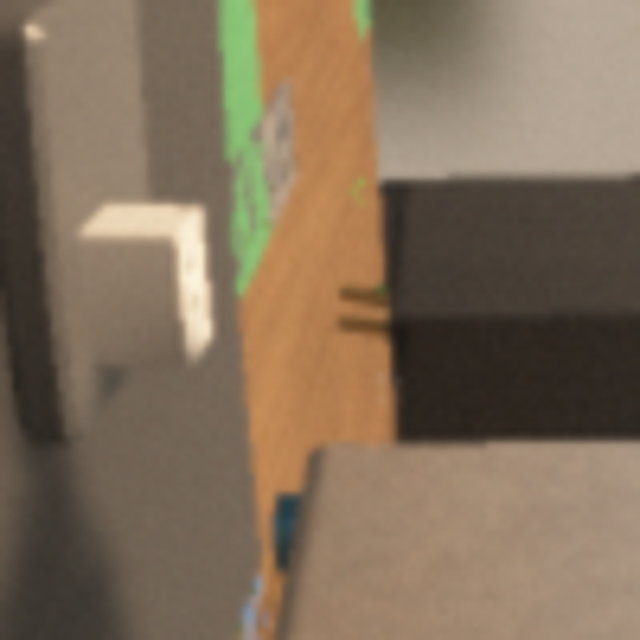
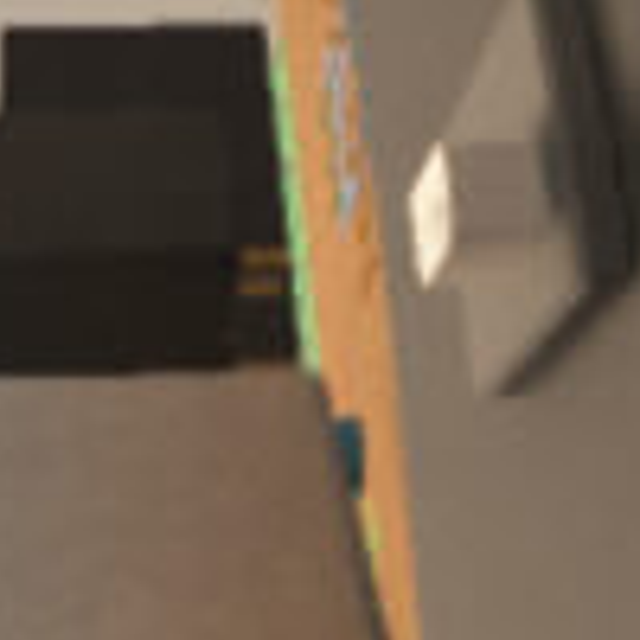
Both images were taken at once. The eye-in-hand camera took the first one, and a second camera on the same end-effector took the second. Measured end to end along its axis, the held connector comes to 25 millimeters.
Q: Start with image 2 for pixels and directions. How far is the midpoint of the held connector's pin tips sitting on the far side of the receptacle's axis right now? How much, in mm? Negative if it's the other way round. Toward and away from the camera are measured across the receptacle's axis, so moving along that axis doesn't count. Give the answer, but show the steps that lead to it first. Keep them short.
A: Image 2: tip at (285, 271), receptacle at (431, 216)
Image 1: tip at (339, 306), receptacle at (194, 287)
Let g be the gap along the axis, d the offset away from image 2's camera, and s the offset downward in image 2
s ≈ 4.1 mm
In image 2 it looks 12.5 mm out along the axis: 0.97 g + 0.24 d = 12.5
In image 1 it looks 1.6 mm across the axis (down is positive): -1.0 d - 0.03 s = 1.6
Solving: g = 13.3 mm, d = -1.7 mm
Final answer: -1.7

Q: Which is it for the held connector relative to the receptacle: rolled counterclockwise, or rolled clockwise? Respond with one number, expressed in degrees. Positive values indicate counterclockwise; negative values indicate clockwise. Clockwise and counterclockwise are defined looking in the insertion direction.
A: 25

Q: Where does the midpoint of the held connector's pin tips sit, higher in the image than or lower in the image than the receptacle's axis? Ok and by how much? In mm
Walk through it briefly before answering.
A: Tip at (285, 271), receptacle at (431, 216)
Gap along the axis ≈ 13.3 mm
Pushed straight in, it lands at (437, 263)
Its miss has a component of 47.0 px down in the image
Scale that way ≈ 11.52 px/mm
Offset = 47.0 / 11.52 = 4.1 mm
Final answer: Lower, 4.1 mm

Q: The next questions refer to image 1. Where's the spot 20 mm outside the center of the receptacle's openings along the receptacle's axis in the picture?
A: (424, 288)

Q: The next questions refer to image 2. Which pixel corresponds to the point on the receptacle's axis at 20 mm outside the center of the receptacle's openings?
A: (202, 226)

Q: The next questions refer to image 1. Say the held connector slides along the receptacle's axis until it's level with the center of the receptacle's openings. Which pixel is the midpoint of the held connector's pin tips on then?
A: (182, 305)

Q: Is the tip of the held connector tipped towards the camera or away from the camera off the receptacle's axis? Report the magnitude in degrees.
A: Can't tell exactly from this view: somewhere between 15 deg towards and 12 deg away. I'd look again from closer, or from another side.
